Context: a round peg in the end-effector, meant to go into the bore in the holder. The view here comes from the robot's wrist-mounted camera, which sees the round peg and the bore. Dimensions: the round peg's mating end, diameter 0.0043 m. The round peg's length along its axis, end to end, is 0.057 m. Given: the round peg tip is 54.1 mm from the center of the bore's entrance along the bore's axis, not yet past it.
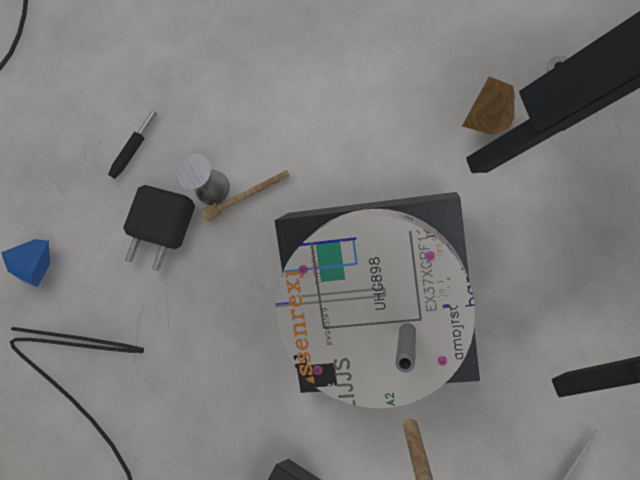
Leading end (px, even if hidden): (410, 424)
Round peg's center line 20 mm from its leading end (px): (421, 468)
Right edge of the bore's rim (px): (411, 364)
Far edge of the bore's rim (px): (404, 369)
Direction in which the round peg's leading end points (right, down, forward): [0.00, -0.27, 0.96]
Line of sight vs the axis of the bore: 21 deg
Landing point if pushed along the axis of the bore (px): (412, 358)
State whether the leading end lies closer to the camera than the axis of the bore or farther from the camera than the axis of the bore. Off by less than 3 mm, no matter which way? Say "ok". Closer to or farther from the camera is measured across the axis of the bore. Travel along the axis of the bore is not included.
ok
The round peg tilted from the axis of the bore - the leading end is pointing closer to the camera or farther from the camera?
Closer
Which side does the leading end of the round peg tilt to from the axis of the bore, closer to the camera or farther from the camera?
Closer
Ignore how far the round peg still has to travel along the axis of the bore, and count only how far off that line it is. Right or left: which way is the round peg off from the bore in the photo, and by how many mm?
Right, 3 mm
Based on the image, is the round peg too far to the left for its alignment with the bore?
No
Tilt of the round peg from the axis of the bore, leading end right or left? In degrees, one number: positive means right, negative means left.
-10
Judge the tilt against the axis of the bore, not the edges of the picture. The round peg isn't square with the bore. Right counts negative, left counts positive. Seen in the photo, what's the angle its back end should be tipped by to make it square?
10°
